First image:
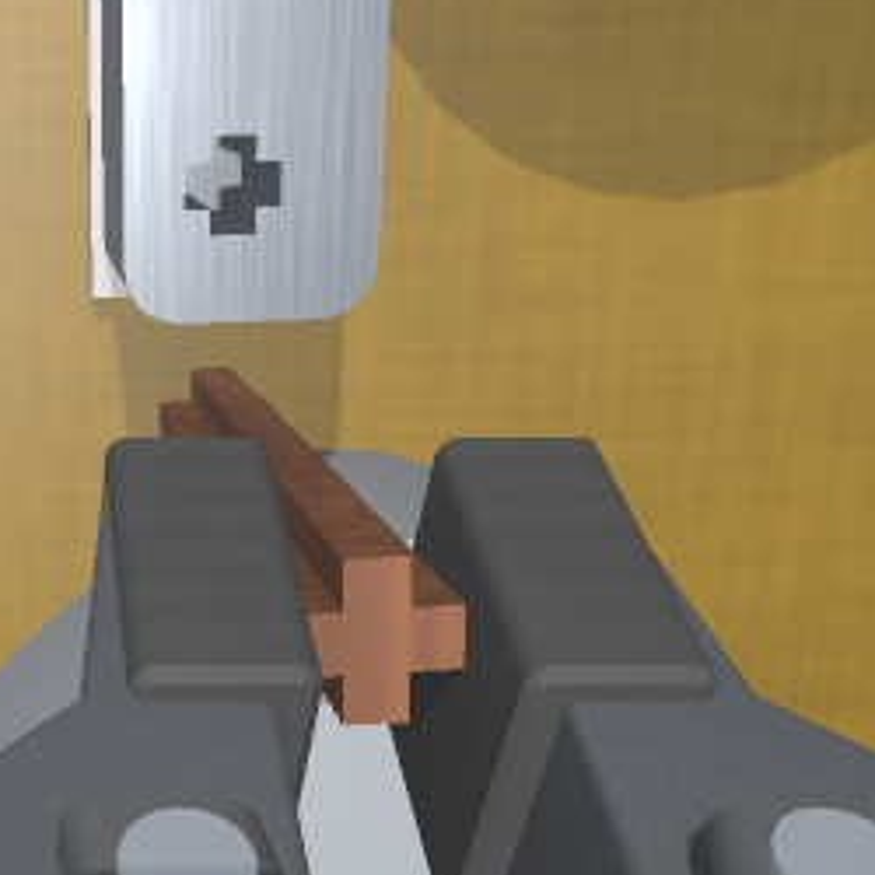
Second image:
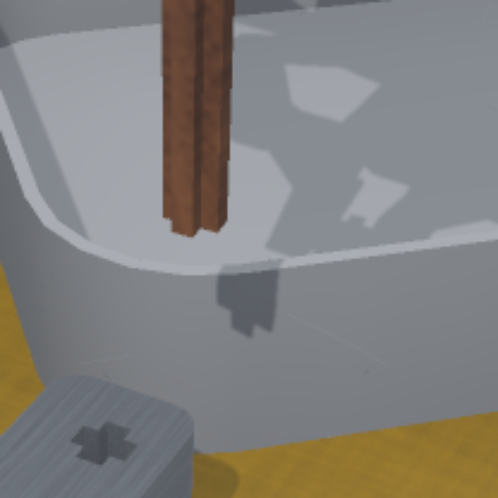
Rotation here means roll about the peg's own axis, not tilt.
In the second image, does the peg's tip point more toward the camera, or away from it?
away
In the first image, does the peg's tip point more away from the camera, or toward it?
away
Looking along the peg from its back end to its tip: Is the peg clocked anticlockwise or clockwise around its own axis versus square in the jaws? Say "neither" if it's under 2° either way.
anticlockwise
